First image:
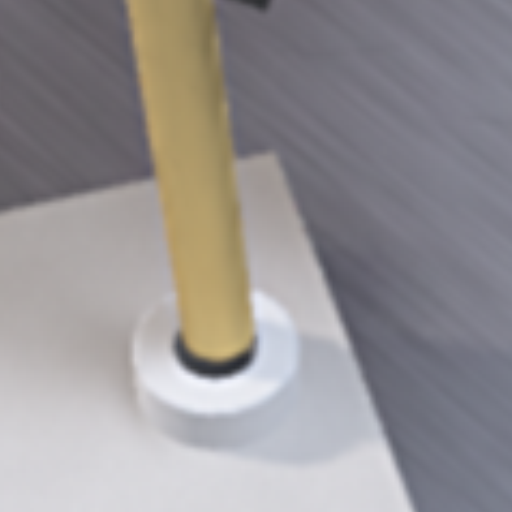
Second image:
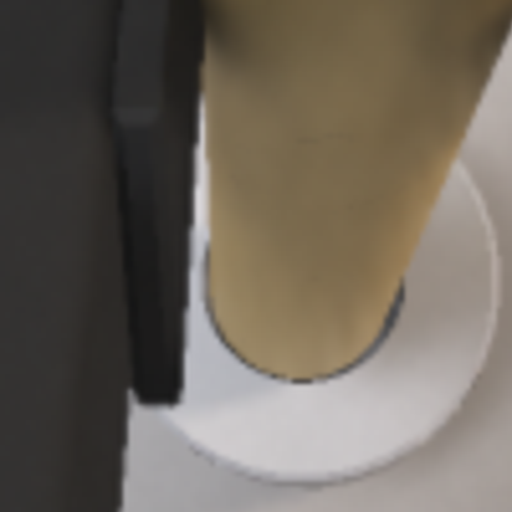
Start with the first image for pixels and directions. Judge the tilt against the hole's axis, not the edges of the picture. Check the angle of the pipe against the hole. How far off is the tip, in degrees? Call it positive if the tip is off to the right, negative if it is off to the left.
+3.5°
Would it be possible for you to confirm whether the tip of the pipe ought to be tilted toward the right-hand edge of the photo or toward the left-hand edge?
It ought to be tilted toward the left-hand edge.
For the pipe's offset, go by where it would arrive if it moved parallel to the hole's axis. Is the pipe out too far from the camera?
Yes
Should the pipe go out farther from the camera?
No
